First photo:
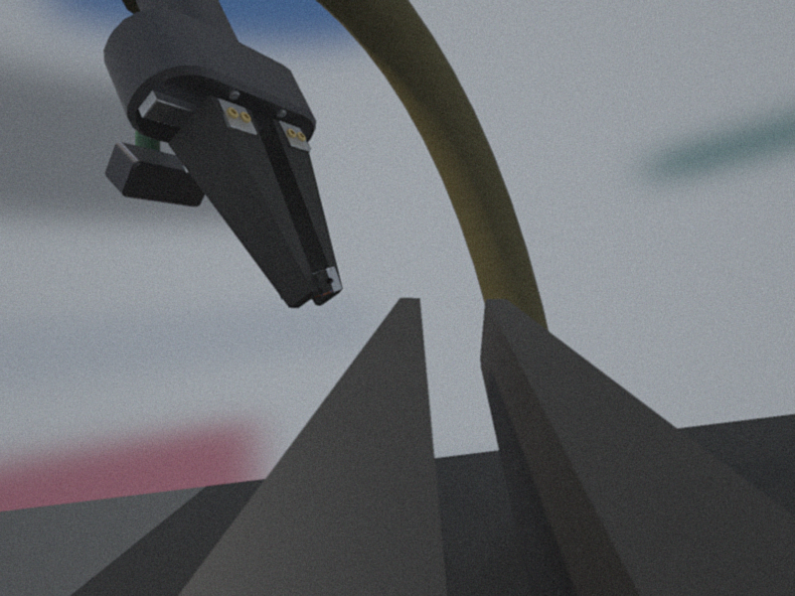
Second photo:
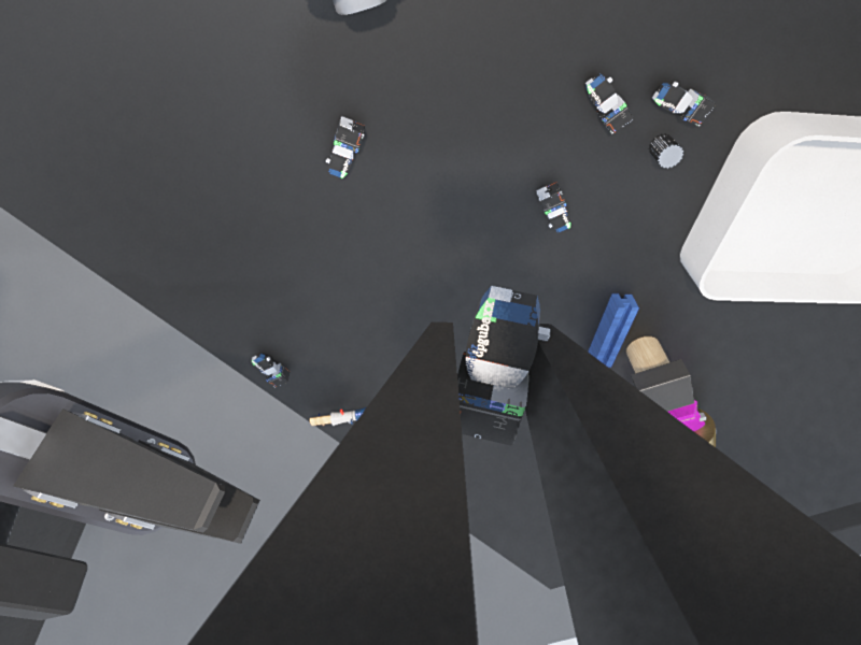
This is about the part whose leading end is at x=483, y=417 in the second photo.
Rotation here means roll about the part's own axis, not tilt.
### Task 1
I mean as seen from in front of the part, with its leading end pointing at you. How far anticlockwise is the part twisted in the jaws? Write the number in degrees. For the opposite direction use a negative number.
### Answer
11
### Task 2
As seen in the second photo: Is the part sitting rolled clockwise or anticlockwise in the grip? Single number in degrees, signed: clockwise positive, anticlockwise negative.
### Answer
11
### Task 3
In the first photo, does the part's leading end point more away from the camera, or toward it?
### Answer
Toward
